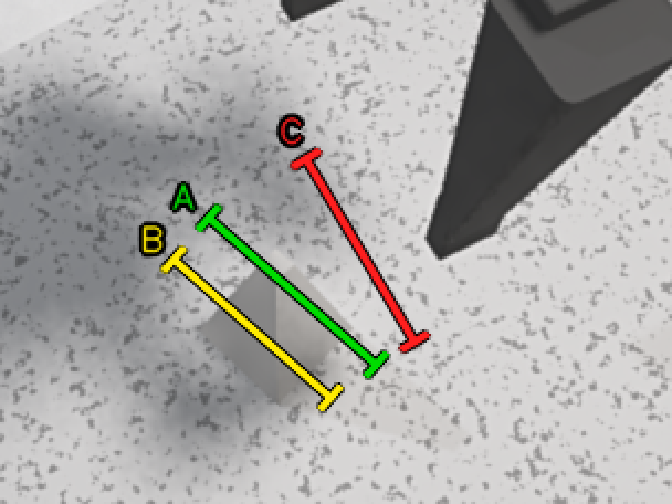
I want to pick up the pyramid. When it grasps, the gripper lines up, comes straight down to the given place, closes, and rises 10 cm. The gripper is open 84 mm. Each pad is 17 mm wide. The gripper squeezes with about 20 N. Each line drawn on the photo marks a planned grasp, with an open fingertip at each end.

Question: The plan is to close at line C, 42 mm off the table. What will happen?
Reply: The fingers miss it, and close on air.
